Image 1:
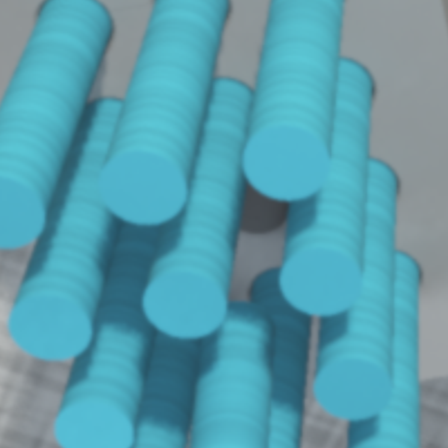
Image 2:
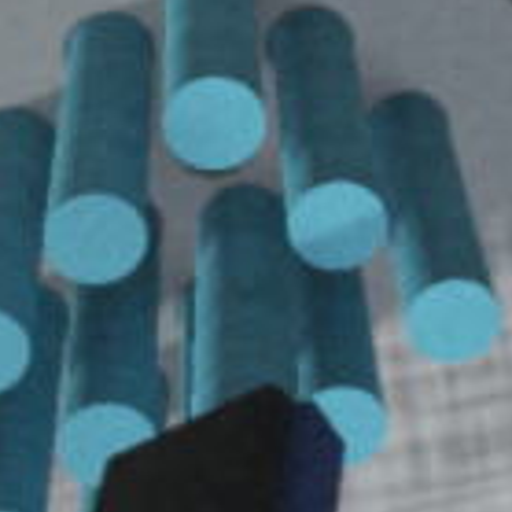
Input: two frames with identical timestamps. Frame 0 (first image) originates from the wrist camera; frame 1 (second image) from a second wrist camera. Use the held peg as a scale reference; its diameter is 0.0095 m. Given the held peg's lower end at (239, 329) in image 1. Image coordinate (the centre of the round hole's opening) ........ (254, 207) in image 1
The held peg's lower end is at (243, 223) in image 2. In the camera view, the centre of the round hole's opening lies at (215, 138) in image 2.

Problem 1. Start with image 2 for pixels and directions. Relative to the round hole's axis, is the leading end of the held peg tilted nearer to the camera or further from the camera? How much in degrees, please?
1.9° further
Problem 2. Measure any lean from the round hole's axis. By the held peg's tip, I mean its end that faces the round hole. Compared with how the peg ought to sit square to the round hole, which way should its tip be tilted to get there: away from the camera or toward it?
Toward it
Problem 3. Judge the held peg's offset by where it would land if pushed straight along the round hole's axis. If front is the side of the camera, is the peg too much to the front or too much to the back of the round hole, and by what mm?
Too much to the front, 1.6 mm.
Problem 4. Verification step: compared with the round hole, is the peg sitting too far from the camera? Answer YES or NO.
NO
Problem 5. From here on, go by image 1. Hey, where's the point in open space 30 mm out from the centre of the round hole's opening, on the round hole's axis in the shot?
(235, 328)
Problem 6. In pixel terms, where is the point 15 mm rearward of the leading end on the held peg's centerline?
(233, 399)
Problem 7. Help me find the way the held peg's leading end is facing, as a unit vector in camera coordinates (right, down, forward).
[-0.08, -0.58, 0.81]
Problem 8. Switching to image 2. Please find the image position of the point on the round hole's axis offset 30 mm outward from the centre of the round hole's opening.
(219, 256)
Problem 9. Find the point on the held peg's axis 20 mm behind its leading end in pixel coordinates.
(244, 309)
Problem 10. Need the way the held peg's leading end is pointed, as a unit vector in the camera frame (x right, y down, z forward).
[-0.19, -0.33, 0.93]
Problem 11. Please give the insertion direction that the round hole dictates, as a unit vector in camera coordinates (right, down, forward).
[-0.21, -0.36, 0.91]
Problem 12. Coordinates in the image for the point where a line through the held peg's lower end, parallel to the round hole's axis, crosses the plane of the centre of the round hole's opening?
(238, 125)
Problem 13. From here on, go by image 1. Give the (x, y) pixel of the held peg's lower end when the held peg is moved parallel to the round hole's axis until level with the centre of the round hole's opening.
(255, 225)
